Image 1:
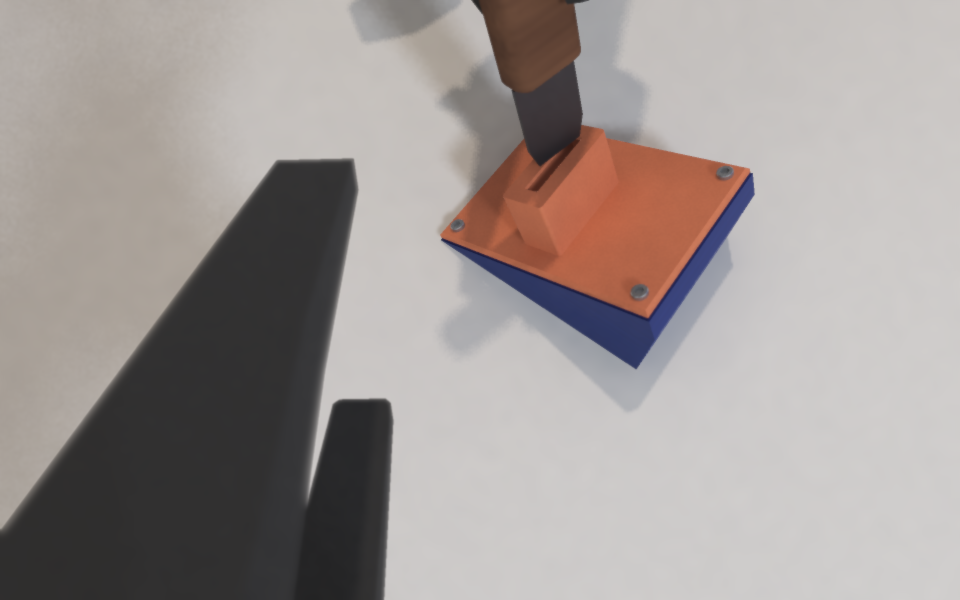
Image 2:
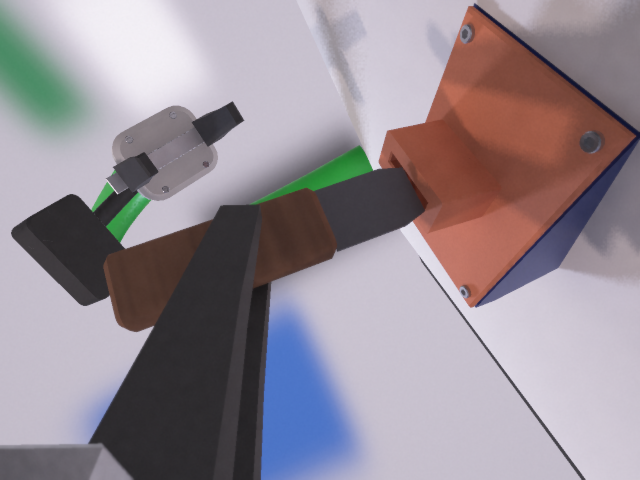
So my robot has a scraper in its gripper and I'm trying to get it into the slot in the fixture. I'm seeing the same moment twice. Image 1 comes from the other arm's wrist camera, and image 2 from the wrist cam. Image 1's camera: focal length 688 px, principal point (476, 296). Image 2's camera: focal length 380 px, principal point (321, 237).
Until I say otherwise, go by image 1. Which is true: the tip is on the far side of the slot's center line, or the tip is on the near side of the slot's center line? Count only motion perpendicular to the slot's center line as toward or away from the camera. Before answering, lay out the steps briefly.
Image 1: tip at (559, 150), slot at (553, 162)
Image 2: tip at (413, 189), slot at (406, 180)
Let g be the gap along the axis, d the offset away from image 1's camera, and s the offset to the right in image 1
s ≈ 3.0 mm
In image 1 it looks 2.9 mm out along the axis: 0.78 g + 0.63 d - 0.01 s = 2.9
In image 2 it looks -1.5 mm out along the axis: 0.86 g - 0.51 d + 0.04 s = -1.5
Solving: g = 0.5 mm, d = 4.0 mm
=> far side
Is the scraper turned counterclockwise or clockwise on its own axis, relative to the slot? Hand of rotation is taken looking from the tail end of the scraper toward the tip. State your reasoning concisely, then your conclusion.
Across its tip, its midline runs from (539, 166) to (579, 135)
Matched to the slot, that would run from (544, 168) to (574, 133)
So it's rolled about 14° clockwise
=> clockwise
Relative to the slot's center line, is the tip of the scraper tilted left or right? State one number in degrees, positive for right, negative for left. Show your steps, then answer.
Tip at (559, 150)
50 mm back along its center line: (530, 15)
If it were straight, that would be at (509, 12)
The difference has a component of 17.9 px right
At about 3.82 px/mm, that's 17.9 / 3.82 = 4.7 mm
Its tail end leans asin(4.7 / 50) = 5° that way, so its tip points left
=> -5
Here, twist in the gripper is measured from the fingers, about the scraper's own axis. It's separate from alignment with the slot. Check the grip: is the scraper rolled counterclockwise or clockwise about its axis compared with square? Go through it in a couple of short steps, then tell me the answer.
Across its tip, its midline runs from (539, 166) to (579, 135)
Square in the fingers, that would run from (551, 170) to (567, 132)
So it's rolled about 31° clockwise
=> clockwise
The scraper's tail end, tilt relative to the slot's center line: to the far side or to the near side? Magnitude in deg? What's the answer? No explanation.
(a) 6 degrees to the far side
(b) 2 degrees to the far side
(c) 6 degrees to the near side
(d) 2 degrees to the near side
c
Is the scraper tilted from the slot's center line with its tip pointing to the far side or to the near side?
far side
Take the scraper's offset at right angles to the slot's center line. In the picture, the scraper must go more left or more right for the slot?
More left
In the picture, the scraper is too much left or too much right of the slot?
Too much right
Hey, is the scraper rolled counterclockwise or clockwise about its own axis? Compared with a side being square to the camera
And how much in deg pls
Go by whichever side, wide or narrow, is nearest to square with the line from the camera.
counterclockwise, 33 degrees
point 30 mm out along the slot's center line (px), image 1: (525, 86)
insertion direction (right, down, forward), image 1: [0.35, 0.60, 0.72]
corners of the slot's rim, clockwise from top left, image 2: (391, 153), (426, 202), (423, 210), (388, 161)
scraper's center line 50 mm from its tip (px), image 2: (272, 239)
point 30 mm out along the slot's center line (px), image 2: (326, 200)
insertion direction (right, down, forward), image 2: [0.92, -0.26, 0.28]
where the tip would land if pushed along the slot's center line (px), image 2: (414, 188)
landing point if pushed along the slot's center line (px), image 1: (559, 152)
